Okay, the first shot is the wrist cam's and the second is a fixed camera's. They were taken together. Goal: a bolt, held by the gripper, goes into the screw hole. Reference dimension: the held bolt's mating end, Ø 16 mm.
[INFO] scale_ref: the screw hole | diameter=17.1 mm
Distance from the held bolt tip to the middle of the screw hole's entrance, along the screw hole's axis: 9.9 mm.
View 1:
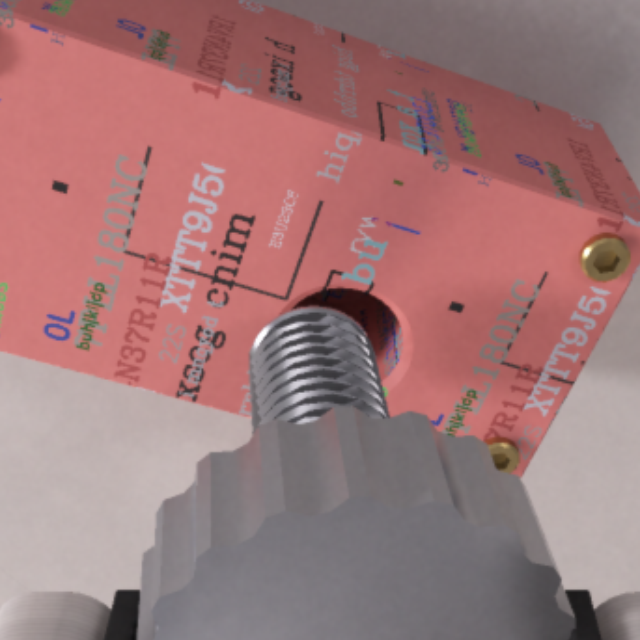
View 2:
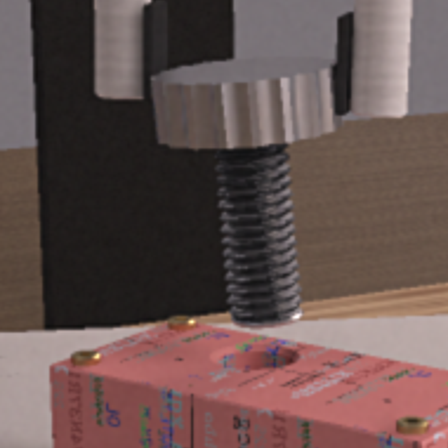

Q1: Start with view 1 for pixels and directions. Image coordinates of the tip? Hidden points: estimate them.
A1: (311, 358)
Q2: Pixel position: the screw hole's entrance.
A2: (341, 348)
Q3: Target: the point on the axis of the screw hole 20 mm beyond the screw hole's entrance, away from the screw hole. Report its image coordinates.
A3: (343, 434)
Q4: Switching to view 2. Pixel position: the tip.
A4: (266, 319)
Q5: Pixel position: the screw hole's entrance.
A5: (255, 356)
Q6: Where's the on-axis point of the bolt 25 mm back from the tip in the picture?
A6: (256, 203)
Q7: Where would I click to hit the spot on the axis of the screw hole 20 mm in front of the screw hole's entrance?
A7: (254, 266)
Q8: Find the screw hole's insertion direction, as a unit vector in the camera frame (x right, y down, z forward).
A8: [-0.01, 0.94, 0.33]
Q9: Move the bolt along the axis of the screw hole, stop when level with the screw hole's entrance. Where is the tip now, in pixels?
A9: (267, 363)
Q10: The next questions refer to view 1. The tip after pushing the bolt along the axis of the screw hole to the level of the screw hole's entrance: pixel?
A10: (311, 319)
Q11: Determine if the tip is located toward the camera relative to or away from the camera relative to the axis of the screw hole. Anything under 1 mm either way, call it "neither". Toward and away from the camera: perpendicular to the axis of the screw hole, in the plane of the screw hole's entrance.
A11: toward
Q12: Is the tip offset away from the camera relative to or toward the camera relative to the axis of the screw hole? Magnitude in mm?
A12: toward, 4.5 mm
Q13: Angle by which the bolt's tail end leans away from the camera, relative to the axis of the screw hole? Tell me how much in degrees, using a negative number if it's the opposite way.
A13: -1
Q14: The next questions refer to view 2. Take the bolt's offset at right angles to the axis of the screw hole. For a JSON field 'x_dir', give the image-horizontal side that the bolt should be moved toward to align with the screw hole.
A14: left
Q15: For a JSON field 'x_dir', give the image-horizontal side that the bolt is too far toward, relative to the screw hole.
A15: right
